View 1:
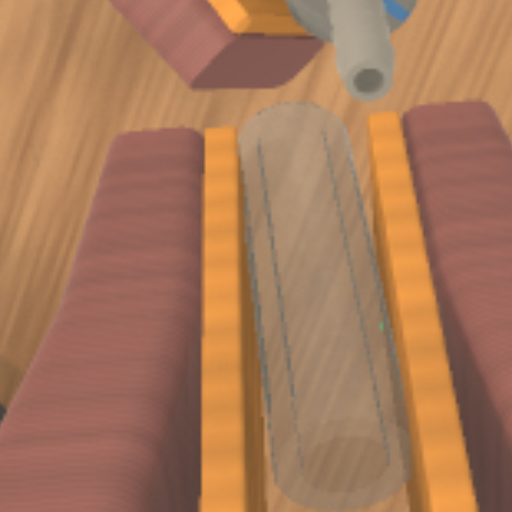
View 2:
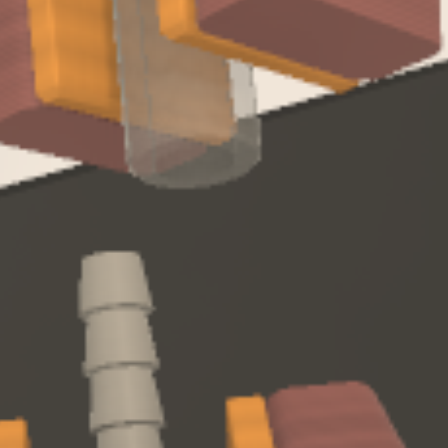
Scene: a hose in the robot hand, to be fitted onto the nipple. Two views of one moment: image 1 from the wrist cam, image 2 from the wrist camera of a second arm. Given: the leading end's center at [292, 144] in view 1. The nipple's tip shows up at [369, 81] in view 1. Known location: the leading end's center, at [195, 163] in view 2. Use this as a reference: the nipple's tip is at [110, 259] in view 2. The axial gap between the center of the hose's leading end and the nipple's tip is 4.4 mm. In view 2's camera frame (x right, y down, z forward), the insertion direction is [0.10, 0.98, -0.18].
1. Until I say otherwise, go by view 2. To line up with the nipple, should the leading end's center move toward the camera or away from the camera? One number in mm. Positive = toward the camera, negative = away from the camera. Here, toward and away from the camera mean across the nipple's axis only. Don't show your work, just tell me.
-2.8
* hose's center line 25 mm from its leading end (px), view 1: [338, 420]
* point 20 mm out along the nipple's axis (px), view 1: [399, 258]
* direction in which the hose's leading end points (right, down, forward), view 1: [-0.12, -0.61, 0.79]
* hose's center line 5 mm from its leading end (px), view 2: [186, 84]
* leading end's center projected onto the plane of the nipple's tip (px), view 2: [203, 236]
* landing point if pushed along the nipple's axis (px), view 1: [289, 109]
